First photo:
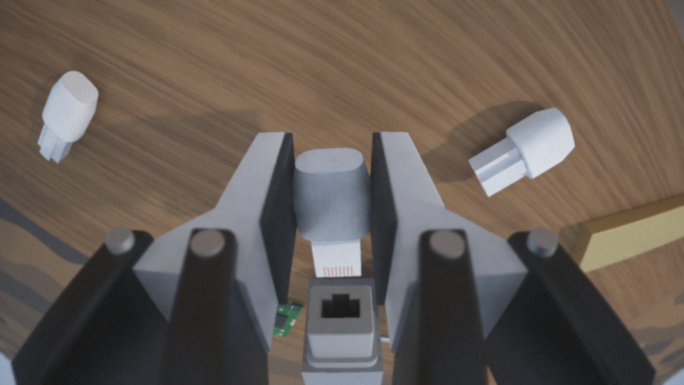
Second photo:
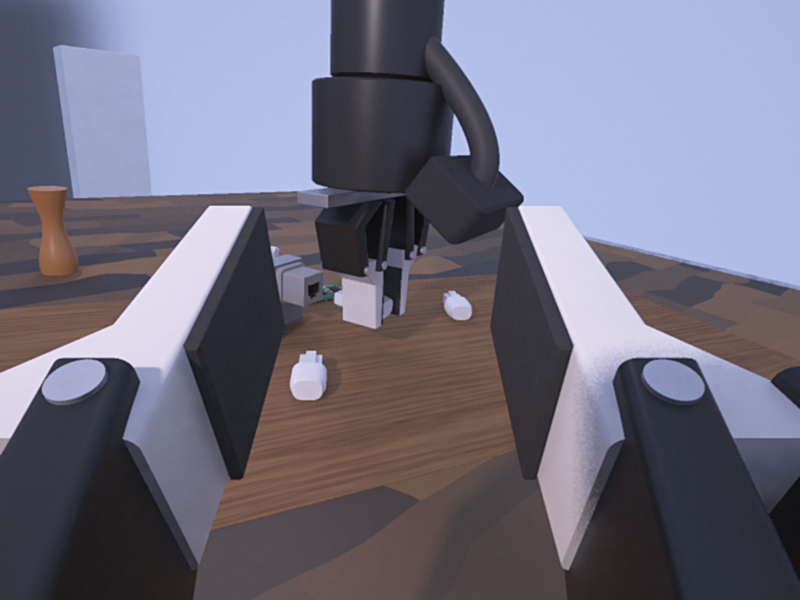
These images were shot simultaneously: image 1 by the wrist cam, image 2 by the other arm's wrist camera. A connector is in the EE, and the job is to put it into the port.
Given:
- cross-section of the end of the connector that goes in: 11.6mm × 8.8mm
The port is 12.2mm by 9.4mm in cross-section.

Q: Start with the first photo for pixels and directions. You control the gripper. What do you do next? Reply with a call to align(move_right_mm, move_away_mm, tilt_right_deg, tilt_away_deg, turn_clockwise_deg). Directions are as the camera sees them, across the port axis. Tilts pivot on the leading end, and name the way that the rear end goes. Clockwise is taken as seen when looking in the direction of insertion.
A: align(-0.1, 0.2, 2, -2, 0)
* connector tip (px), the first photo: (338, 267)
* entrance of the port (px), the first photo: (340, 308)
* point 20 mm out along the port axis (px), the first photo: (338, 267)
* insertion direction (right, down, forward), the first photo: [0.03, 0.81, 0.59]
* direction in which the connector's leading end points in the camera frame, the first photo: [0.06, 0.82, 0.56]
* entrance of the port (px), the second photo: (313, 288)
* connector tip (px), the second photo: (339, 295)
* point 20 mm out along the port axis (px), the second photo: (339, 295)
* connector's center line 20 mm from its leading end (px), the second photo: (367, 303)
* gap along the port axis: 20.1 mm
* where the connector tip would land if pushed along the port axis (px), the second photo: (313, 288)
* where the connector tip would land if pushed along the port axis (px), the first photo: (340, 309)
